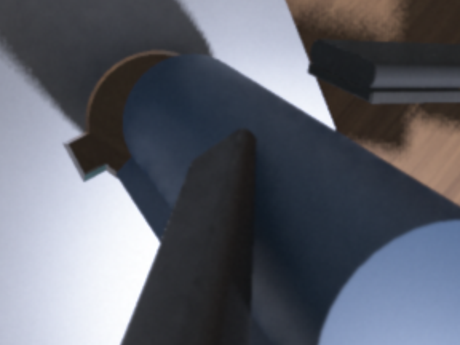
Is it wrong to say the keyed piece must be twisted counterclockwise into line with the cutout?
Yes

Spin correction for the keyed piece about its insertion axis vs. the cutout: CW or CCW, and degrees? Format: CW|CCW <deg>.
CW 20

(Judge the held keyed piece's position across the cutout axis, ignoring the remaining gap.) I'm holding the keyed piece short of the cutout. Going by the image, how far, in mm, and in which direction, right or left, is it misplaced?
5.0 mm, right

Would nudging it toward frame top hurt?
Yes
